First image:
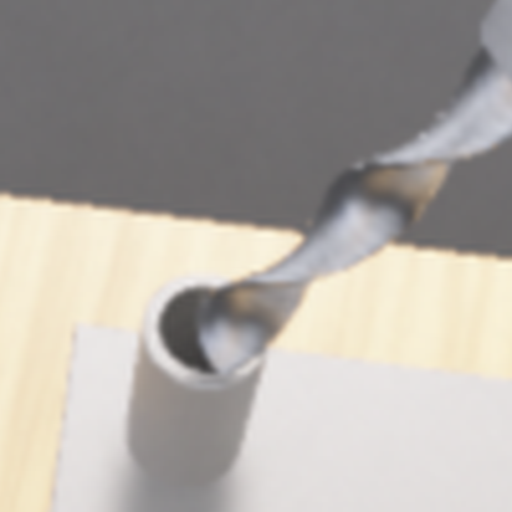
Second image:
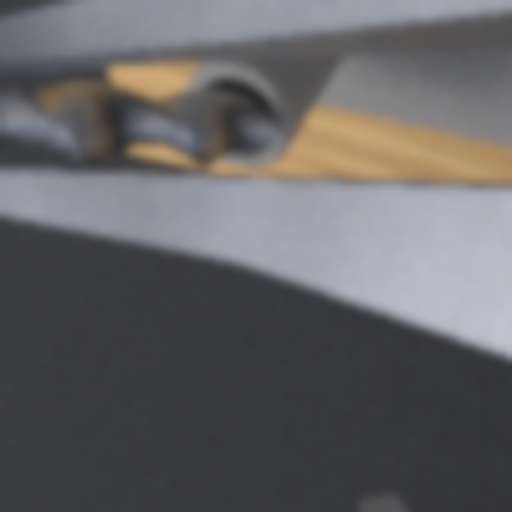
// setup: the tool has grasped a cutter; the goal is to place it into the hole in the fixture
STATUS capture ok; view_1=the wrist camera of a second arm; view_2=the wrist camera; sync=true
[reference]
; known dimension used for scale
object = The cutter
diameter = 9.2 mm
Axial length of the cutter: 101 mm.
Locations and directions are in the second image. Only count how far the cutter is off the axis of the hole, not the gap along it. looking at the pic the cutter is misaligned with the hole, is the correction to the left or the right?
to the left

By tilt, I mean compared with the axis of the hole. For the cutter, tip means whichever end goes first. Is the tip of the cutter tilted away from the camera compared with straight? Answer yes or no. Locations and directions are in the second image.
yes

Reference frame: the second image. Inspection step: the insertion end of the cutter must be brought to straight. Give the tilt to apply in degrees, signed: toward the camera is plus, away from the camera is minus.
21.2°

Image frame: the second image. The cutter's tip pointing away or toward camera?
away

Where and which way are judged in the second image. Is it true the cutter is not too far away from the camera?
Yes

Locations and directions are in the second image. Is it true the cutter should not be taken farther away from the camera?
No

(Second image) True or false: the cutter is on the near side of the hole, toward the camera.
True

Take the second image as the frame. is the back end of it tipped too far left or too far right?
left

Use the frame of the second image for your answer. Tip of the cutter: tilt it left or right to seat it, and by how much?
Left by 25.9°

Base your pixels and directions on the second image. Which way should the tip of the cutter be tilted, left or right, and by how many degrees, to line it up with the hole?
Left, 25.9 degrees
